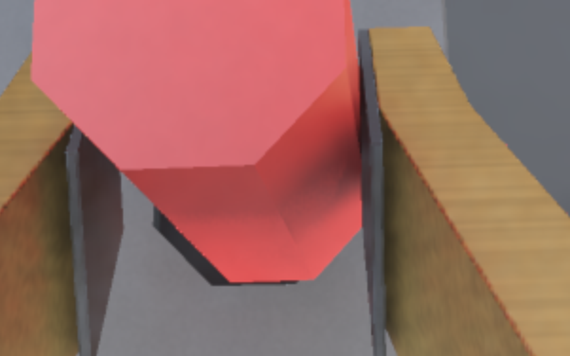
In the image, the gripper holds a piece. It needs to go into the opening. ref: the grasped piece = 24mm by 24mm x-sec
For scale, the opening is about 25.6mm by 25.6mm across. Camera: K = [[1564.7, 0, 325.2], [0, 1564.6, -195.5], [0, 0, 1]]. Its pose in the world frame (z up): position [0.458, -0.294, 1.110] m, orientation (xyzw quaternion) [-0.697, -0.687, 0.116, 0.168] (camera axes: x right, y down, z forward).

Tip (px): [271, 179]
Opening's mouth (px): [252, 182]
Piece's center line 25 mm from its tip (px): [251, 139]
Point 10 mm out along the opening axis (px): [255, 168]
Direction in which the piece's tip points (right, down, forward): [0.05, 0.39, 0.92]

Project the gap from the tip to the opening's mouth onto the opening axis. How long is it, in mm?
Unclear from nearly end-on: roughly 0 to 15 mm. A side view would help.
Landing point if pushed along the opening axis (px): [267, 194]

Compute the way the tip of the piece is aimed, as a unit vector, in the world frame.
[0.00, 0.12, -0.99]

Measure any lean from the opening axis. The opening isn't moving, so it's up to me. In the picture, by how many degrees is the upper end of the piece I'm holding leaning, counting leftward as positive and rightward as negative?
6.8°

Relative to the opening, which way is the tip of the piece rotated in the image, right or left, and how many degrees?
Right, 6.8 degrees

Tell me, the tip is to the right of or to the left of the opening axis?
Right

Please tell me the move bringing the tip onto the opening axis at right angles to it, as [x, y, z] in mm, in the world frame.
[-1.6, -1.9, 0.0]

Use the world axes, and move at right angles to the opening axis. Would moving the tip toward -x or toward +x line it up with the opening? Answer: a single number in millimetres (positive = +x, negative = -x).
-1.6

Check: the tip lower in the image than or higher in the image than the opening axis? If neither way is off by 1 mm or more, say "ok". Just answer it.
Lower

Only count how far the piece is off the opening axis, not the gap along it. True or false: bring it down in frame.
False

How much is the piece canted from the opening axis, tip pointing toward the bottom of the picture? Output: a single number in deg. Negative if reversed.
-0.3
